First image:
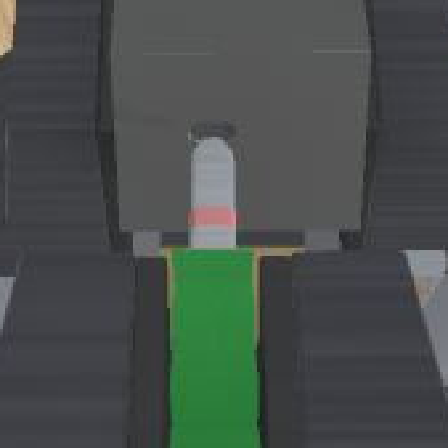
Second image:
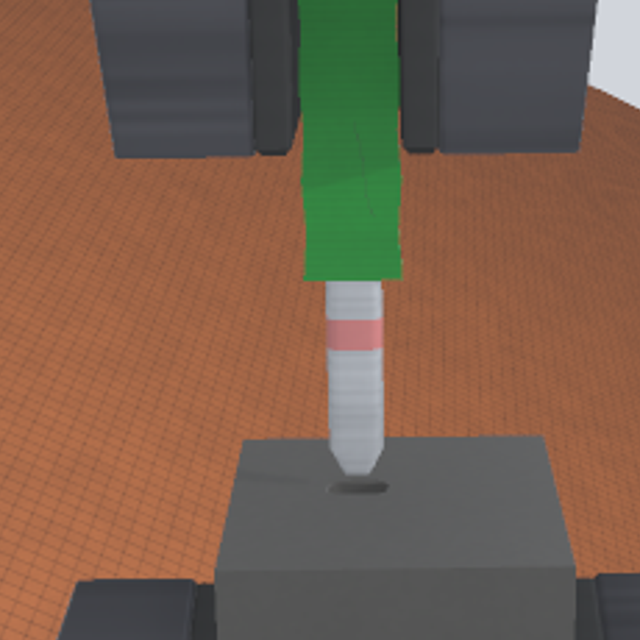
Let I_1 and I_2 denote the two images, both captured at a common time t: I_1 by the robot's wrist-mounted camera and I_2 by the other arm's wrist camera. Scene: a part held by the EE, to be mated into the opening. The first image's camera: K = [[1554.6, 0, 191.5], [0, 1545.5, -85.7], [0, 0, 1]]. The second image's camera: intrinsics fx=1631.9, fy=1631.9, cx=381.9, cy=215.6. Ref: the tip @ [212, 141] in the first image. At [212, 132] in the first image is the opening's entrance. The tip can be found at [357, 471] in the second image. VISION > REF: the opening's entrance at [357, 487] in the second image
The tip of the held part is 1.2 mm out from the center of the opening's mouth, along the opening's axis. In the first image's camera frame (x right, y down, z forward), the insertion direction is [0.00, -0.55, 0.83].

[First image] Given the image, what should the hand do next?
It's lined up and straight, so slide it straight in.
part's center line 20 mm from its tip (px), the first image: [213, 310]
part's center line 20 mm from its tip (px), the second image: [351, 195]
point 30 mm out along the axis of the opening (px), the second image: [349, 66]
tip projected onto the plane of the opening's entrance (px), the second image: [357, 487]
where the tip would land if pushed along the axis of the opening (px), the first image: [212, 132]
